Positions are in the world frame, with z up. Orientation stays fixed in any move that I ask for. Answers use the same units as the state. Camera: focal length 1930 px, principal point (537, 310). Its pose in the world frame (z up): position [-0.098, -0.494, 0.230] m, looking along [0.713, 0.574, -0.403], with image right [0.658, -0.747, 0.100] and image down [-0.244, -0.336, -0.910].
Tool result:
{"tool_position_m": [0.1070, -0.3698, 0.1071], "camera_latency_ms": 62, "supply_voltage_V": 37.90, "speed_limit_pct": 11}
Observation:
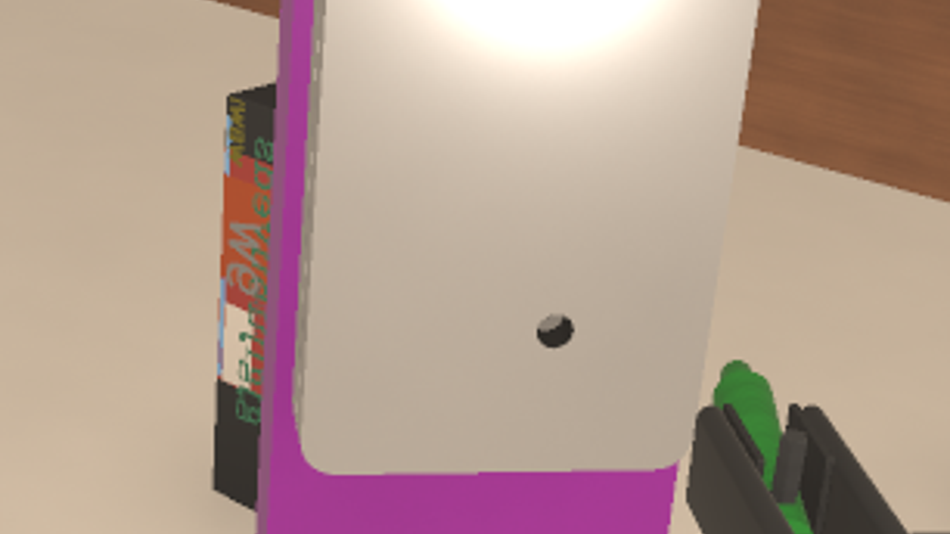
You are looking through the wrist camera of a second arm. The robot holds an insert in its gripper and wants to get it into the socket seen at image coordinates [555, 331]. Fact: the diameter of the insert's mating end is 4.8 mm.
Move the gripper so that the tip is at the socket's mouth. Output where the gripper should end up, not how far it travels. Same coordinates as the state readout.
[0.0924, -0.3465, 0.1093]
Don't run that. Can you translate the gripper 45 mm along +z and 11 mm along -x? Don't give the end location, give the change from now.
[-0.0110, 0.0000, 0.0450]
